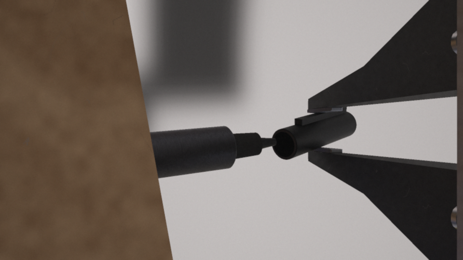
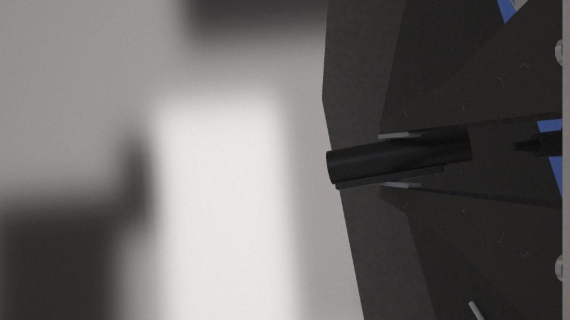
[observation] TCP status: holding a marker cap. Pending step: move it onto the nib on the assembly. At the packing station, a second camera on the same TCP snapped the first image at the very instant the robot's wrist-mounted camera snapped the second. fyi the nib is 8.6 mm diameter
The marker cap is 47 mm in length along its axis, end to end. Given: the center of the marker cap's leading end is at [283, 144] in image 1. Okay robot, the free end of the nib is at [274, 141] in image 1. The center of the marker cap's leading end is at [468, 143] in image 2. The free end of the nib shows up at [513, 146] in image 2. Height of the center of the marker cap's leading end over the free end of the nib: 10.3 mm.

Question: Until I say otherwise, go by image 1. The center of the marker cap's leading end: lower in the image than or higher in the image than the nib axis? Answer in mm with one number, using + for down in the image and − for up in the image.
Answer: 1.4
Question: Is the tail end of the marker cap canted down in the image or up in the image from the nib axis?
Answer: Up
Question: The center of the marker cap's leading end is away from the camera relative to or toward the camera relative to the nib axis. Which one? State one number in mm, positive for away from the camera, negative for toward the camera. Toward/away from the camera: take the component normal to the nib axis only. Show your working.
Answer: Image 1: leading end at [283, 144], nib at [274, 141]
Image 2: leading end at [468, 143], nib at [513, 146]
Let g be the gap along the axis, d the offset away from image 1's camera, and s the offset downward in image 1
s ≈ 1.4 mm
In image 1 it looks 3.3 mm out along the axis: 0.83 g - 0.56 d = 3.3
In image 2 it looks 13.4 mm out along the axis: 0.88 g + 0.46 d - 0.05 s = 13.4
Solving: g = 10.4 mm, d = 9.5 mm
Final answer: 9.5
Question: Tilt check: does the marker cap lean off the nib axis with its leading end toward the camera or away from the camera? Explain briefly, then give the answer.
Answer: Leading end at [283, 144]
30 mm back along its center line: [324, 130]
If it were straight, that would be at [342, 137]
The difference has a component of 13.8 px away from the camera
At about 1.63 px/mm, that's 13.8 / 1.63 = 8.5 mm
Its tail end leans asin(8.5 / 30) = 16° that way, so its leading end points toward the camera
Final answer: Toward
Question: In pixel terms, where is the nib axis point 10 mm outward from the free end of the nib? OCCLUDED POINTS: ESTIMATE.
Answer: [297, 139]
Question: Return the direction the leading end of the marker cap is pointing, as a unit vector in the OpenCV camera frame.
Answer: [-0.69, 0.18, -0.70]
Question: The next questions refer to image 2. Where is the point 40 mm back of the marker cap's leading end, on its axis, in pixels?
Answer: [350, 164]
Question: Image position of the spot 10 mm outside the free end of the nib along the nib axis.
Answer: [482, 149]
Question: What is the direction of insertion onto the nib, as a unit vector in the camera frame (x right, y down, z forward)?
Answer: [1.00, -0.08, 0.04]
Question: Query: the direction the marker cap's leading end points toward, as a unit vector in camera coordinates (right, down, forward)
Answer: [0.95, -0.18, -0.25]
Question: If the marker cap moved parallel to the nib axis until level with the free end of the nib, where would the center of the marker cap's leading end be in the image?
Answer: [498, 140]
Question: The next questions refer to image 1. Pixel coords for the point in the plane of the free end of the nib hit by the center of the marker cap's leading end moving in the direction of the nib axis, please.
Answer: [260, 147]
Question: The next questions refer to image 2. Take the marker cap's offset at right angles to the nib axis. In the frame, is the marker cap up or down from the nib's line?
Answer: It's up from the line in the frame.
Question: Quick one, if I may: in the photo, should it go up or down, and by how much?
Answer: Down, 2.3 mm
